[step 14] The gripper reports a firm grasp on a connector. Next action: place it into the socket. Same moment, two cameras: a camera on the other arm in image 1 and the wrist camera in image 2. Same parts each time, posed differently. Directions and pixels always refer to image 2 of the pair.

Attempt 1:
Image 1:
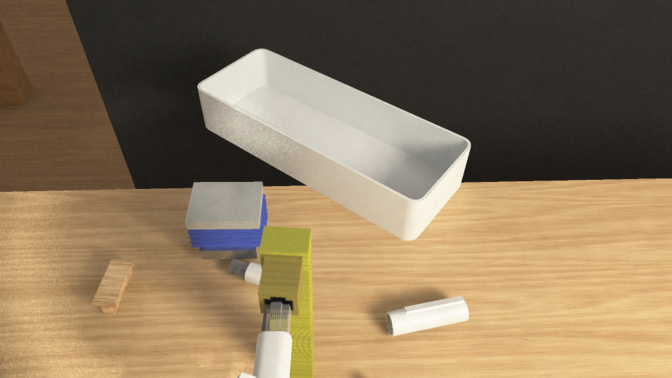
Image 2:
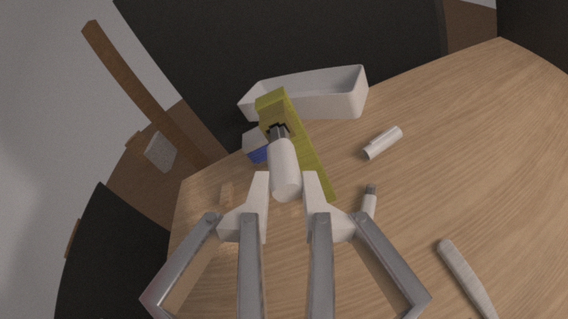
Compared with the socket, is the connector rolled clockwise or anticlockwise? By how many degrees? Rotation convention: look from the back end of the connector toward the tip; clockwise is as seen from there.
anticlockwise, 5.2 degrees
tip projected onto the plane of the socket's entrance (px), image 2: [277, 131]

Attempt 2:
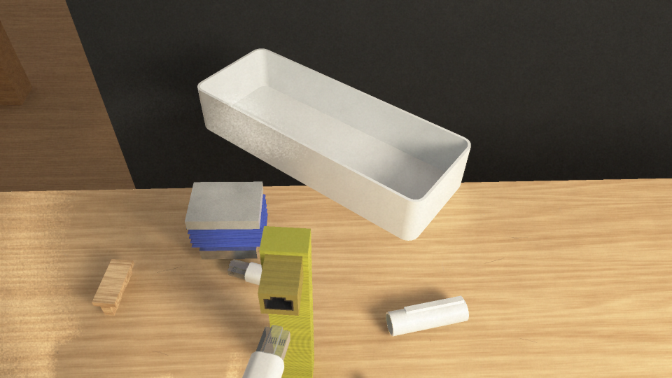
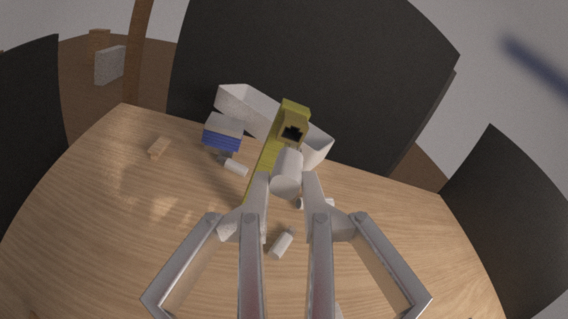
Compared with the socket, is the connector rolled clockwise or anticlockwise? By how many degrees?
anticlockwise, 0.7 degrees
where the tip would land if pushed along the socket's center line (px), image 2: [291, 140]

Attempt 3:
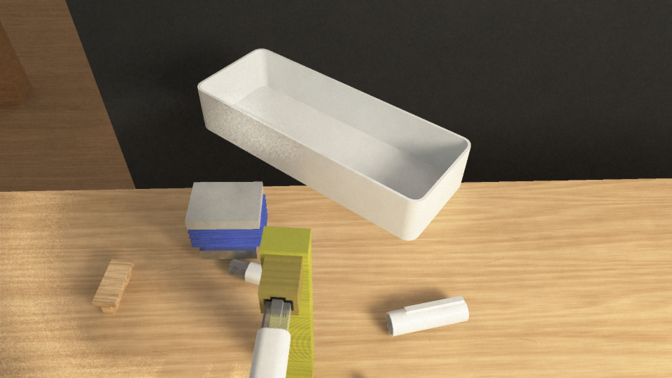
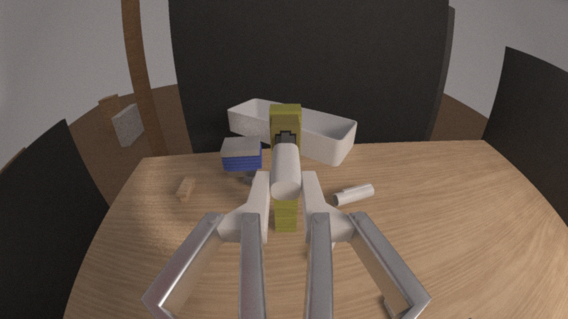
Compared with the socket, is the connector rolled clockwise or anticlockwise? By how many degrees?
0.0 degrees
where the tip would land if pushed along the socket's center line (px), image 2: [285, 139]
